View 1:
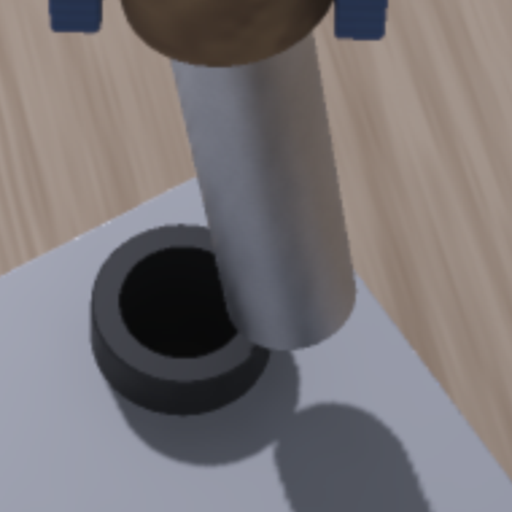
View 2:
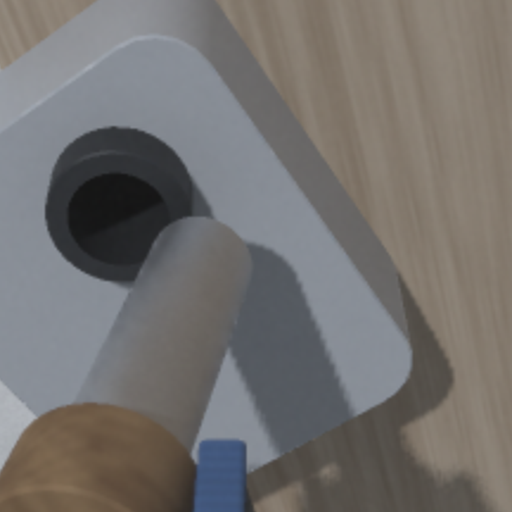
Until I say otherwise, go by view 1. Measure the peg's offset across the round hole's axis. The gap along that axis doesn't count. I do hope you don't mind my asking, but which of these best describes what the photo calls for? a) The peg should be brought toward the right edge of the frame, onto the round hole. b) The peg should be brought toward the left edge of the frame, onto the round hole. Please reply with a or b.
b
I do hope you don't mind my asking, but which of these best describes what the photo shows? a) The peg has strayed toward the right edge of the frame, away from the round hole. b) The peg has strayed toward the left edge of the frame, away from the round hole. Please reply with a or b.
a
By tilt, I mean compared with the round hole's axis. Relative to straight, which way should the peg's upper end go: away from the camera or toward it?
Its upper end should go toward the camera.
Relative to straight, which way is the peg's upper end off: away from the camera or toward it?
Its upper end is off away from the camera.
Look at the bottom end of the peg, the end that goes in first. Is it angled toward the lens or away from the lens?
toward
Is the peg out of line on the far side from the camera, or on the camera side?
On the camera side, 3 mm.
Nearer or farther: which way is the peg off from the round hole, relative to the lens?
Nearer
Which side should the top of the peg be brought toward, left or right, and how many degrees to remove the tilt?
Right, 10°
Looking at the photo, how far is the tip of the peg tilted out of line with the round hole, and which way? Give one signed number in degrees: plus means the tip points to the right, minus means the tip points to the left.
10°
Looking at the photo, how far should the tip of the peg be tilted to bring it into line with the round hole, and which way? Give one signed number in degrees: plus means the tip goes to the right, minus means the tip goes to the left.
-10°
